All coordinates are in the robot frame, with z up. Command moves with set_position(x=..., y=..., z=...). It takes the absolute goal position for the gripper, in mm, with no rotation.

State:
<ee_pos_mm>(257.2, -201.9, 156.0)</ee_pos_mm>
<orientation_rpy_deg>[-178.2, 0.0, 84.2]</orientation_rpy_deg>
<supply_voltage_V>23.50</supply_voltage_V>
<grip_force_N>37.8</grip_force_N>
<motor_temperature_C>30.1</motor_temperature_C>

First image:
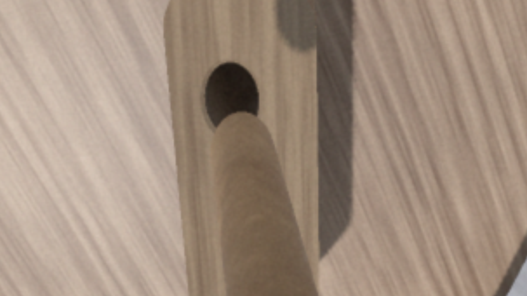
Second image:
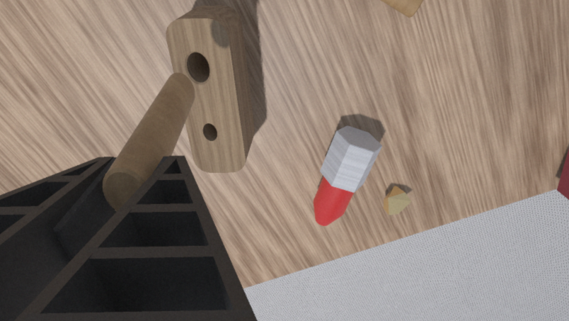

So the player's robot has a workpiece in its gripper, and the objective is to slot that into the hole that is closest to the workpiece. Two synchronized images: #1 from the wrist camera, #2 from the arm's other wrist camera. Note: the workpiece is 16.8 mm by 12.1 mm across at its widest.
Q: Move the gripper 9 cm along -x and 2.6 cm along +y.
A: set_position(x=167.2, y=-175.9, z=156.0)
